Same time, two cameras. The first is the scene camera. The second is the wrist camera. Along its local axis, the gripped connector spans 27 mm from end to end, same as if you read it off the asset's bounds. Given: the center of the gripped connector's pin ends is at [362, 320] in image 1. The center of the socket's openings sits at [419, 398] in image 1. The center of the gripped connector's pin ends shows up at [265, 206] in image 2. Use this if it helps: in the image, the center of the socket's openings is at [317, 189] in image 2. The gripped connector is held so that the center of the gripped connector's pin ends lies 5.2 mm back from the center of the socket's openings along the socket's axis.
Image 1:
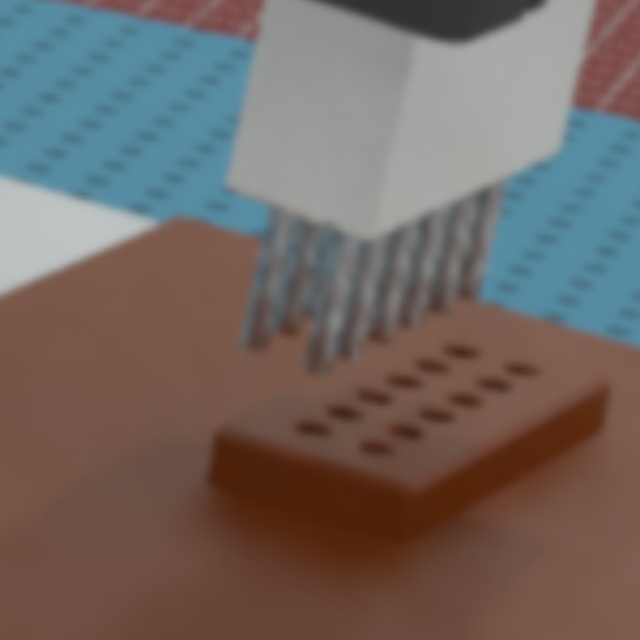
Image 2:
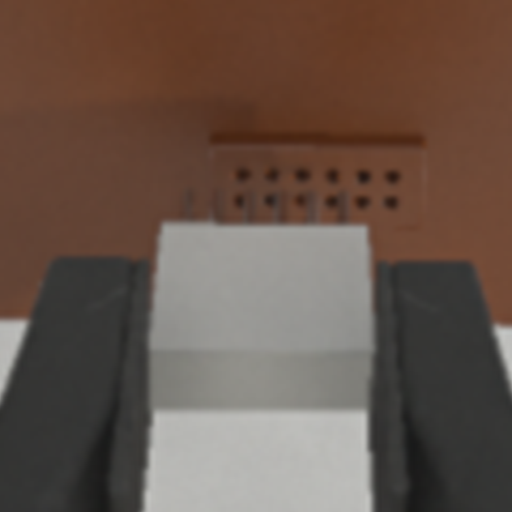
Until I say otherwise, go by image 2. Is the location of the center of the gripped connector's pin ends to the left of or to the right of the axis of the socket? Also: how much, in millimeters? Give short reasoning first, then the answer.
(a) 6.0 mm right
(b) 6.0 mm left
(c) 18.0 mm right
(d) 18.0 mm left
Leading end at [265, 206], socket at [317, 189]
Gap along the axis ≈ 5.2 mm
Pushed straight in, it lands at [266, 179]
Its miss has a component of 51.2 px to the left
Scale that way ≈ 8.59 px/mm
Offset = 51.2 / 8.59 = 6.0 mm
Final answer: b
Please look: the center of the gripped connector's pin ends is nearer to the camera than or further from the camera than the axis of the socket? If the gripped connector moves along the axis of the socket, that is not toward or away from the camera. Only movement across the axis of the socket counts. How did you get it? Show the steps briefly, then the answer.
Image 2: leading end at [265, 206], socket at [317, 189]
Image 1: leading end at [362, 320], socket at [419, 398]
Let g be the gap along the axis, d the offset away from image 2's camera, and s the offset to the right in image 2
s ≈ -6.0 mm
In image 2 it looks 1.7 mm out along the axis: 0.57 g + 0.82 d + 0.02 s = 1.7
In image 1 it looks 3.4 mm out along the axis: 0.95 g - 0.11 d + 0.29 s = 3.4
Solving: g = 5.2 mm, d = -1.4 mm
Final answer: Nearer
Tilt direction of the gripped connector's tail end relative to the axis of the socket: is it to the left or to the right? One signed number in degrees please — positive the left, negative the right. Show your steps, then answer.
Leading end at [265, 206]
20 mm back along its center line: [262, 333]
If it were straight, that would be at [261, 323]
The difference has a component of 0.7 px to the right
At about 9.83 px/mm, that's 0.7 / 9.83 = 0.1 mm
Its tail end leans asin(0.1 / 20) = 0° that way
Final answer: 0
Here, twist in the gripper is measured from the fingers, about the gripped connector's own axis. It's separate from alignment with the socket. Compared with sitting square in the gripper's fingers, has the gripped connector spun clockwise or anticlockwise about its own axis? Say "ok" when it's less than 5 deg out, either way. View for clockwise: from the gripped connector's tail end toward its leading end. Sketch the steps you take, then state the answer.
Across its leading end, its midline runs from [187, 205] to [342, 207]
Square in the fingers, that would run from [187, 205] to [342, 207]
So it's rolled about 0°
Final answer: ok
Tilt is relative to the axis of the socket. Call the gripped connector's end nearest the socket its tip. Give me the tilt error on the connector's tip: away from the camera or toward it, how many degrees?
Toward the camera, 4°
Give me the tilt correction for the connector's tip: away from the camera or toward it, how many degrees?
Away from the camera, 4°
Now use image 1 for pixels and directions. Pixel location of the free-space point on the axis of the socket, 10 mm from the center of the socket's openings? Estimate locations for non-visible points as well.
[450, 211]
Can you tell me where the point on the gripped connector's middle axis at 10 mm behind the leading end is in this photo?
[404, 132]
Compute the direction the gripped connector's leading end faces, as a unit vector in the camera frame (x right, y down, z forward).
[-0.18, 0.90, 0.40]
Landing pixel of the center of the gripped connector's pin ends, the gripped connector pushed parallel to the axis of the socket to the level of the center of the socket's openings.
[346, 418]
